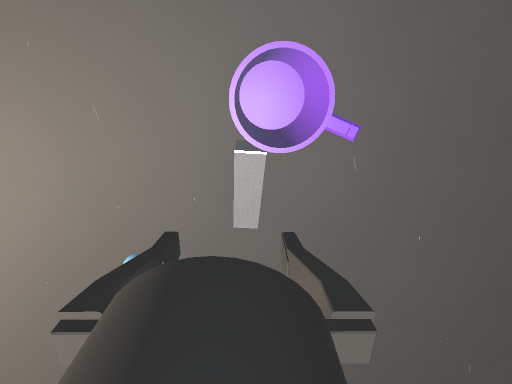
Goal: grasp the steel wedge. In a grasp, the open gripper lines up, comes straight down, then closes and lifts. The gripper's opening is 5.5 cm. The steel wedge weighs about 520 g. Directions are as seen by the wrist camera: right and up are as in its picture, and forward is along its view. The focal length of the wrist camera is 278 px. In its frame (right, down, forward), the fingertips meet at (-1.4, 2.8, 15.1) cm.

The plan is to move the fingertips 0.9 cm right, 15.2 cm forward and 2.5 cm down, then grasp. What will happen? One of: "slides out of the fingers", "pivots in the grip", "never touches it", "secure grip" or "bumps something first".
never touches it

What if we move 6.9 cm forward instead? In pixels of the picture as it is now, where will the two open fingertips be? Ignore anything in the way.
(203, 227) and (272, 227)

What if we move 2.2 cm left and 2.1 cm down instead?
(139, 281) and (240, 281)

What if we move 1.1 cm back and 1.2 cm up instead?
(173, 224) and (282, 224)

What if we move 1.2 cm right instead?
(202, 243) and (303, 243)

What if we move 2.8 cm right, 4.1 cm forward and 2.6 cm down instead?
(236, 269) and (315, 270)

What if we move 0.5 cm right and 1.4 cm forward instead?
(195, 238) and (287, 239)

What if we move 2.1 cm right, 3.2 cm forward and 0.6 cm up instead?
(224, 225) and (308, 225)
